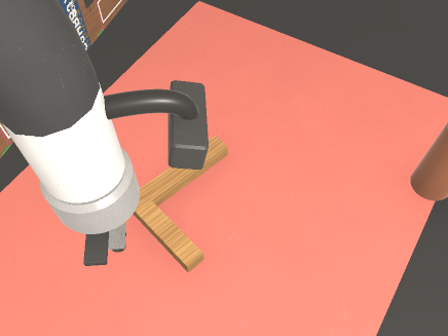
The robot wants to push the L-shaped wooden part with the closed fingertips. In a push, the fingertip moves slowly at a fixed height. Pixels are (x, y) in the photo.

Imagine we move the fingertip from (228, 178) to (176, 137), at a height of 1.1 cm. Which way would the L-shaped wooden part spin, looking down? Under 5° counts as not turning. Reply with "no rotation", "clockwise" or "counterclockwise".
counterclockwise
